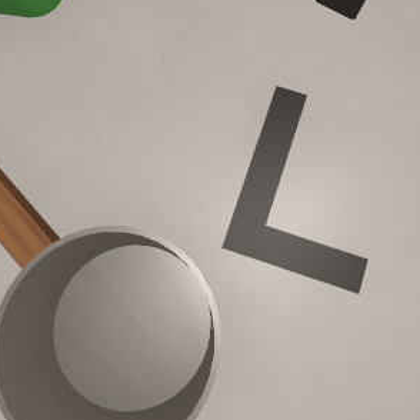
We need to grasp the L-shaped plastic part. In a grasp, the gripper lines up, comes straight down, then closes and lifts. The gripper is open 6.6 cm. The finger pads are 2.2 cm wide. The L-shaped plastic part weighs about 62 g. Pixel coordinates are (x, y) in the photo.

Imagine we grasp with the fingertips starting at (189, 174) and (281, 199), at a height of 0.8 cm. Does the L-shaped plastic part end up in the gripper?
Yes
